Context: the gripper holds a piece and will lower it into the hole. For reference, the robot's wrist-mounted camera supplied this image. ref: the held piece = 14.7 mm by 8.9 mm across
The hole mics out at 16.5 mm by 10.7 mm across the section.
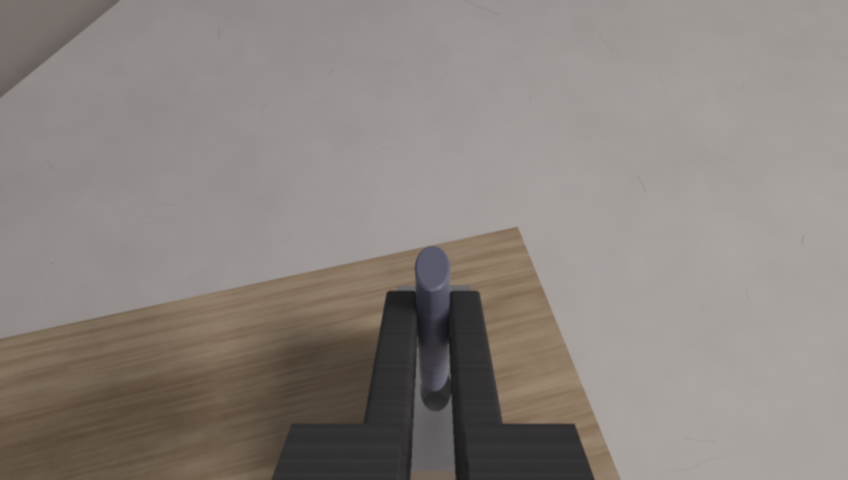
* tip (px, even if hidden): (433, 370)
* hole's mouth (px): (435, 388)
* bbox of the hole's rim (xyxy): [420, 365, 451, 411]
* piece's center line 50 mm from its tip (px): (432, 269)
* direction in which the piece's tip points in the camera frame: [0.01, 0.66, 0.75]
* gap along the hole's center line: 0.022 m
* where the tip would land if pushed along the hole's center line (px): (433, 397)
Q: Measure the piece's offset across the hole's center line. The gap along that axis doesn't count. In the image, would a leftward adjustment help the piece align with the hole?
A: No
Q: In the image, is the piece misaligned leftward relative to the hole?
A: Yes
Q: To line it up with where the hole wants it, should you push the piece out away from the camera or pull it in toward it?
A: Push out
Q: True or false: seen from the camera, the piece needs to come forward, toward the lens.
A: False
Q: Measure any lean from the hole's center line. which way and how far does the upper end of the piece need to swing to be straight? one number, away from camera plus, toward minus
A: -7°
